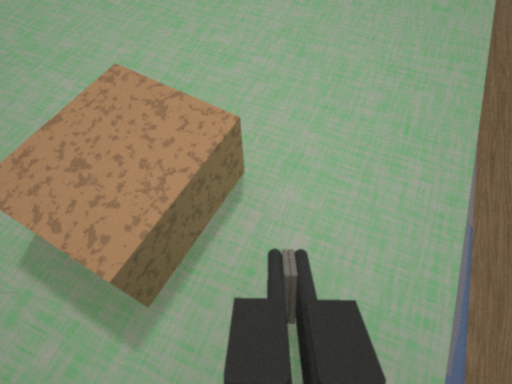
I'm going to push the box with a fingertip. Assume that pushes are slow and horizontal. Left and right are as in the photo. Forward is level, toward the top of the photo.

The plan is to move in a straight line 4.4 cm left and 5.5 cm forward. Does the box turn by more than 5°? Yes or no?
Yes

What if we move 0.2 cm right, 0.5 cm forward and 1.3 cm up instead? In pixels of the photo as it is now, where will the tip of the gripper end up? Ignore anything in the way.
[294, 249]

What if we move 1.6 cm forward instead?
[285, 237]
